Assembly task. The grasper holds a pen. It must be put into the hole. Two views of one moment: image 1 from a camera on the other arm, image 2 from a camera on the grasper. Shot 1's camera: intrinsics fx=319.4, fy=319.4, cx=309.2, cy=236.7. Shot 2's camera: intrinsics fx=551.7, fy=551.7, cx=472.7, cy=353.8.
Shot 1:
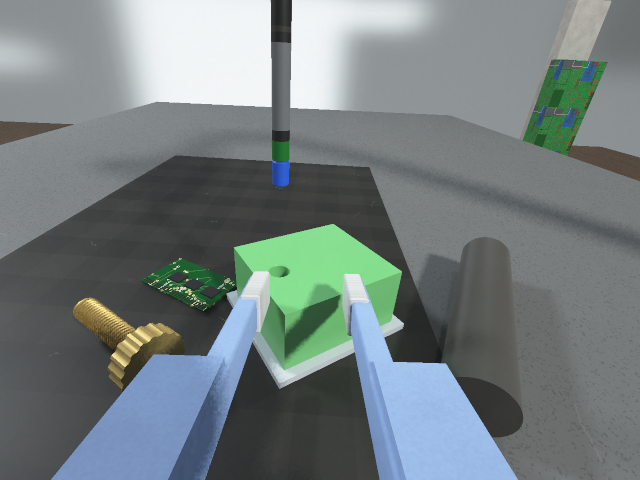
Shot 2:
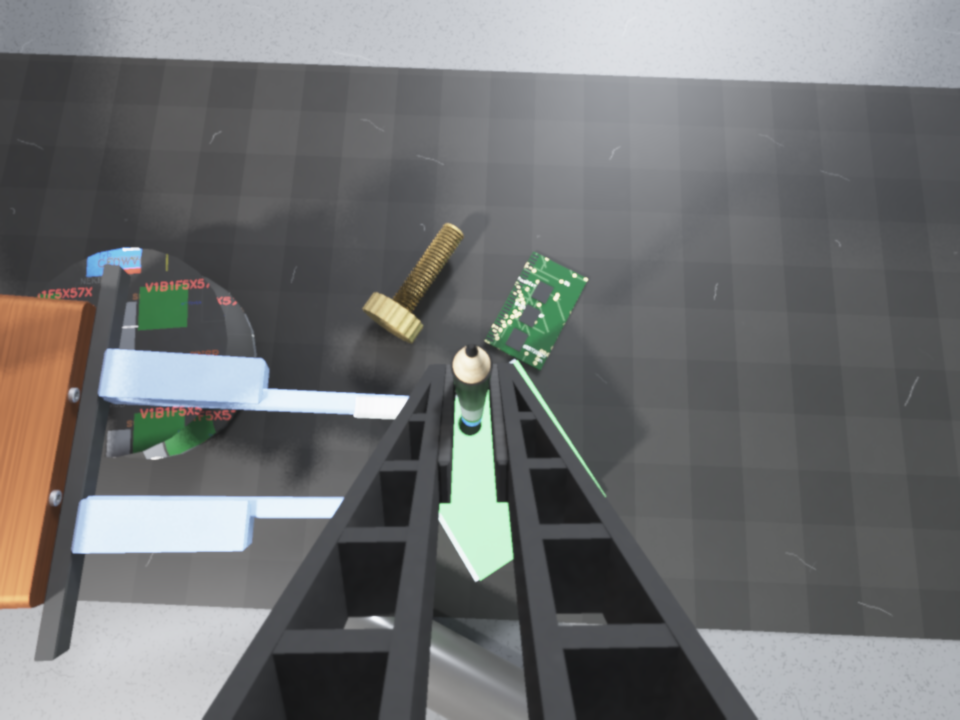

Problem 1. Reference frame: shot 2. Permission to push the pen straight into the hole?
Yes. It's lined up and straight, so push it straight in.
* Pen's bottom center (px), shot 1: [280, 185]
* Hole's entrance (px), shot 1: [279, 270]
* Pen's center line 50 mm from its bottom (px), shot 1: [281, 52]
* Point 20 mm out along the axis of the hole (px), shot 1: [279, 235]
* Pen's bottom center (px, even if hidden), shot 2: [472, 415]
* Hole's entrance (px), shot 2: [470, 423]
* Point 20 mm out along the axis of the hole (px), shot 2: [469, 419]
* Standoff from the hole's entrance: 44 mm
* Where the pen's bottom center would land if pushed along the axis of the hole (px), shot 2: [472, 424]
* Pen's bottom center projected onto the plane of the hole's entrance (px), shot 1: [280, 269]
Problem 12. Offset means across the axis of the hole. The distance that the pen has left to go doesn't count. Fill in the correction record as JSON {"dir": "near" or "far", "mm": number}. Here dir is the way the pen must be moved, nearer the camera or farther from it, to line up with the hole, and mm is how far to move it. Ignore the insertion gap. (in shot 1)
{"dir": "near", "mm": 1}
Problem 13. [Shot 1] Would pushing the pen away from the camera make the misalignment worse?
Yes
